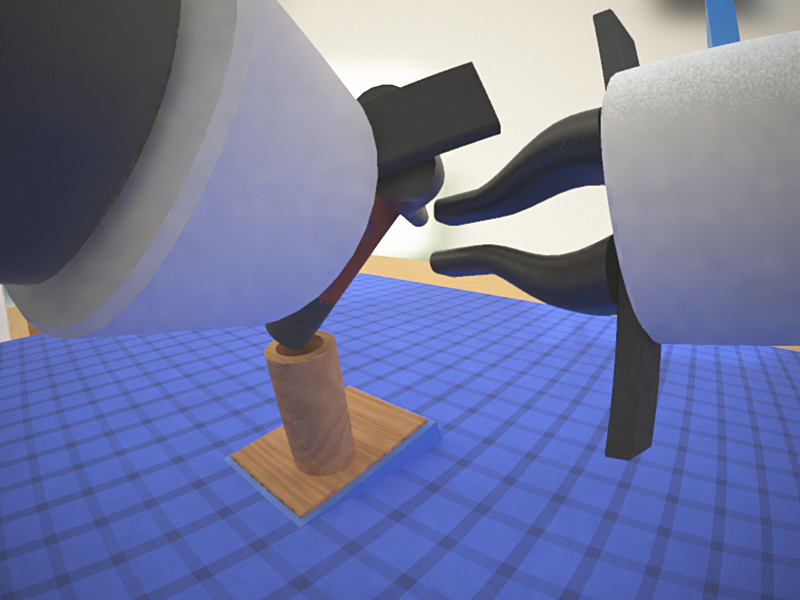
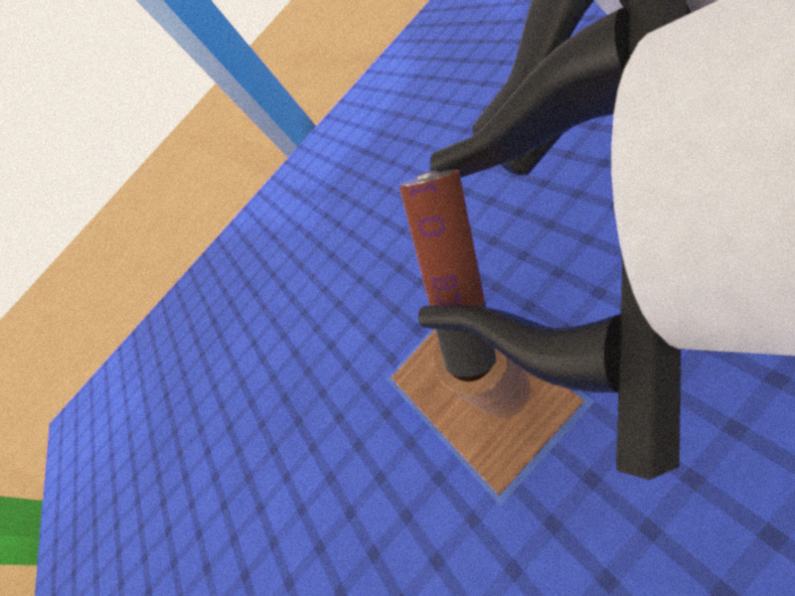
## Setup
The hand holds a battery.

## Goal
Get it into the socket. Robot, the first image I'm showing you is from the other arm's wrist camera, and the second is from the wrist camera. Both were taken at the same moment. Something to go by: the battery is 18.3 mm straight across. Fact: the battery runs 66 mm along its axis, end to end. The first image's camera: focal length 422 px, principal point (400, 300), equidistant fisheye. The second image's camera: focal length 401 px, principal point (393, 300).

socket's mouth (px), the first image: (299, 344)
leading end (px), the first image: (285, 334)
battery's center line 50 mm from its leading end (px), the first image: (359, 225)
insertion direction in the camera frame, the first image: [0.09, 0.93, 0.35]
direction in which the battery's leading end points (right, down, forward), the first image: [-0.59, 0.76, 0.27]
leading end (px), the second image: (470, 362)
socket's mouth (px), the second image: (469, 356)
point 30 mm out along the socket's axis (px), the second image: (443, 329)
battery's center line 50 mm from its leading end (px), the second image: (439, 226)
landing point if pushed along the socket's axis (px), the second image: (474, 366)
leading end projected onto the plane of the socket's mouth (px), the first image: (288, 348)
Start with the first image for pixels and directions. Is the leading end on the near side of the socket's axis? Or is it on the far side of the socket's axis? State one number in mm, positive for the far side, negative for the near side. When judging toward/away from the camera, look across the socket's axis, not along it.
-0.9
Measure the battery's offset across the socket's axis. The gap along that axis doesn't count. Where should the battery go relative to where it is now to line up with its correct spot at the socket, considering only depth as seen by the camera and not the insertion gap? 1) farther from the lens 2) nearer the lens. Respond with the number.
1
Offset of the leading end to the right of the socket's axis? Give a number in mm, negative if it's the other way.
-4.4
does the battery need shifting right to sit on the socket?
yes
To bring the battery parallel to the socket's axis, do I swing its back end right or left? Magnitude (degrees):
left, 39.1°
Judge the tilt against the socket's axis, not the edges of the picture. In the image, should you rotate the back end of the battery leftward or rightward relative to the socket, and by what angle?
Leftward, 39.1°
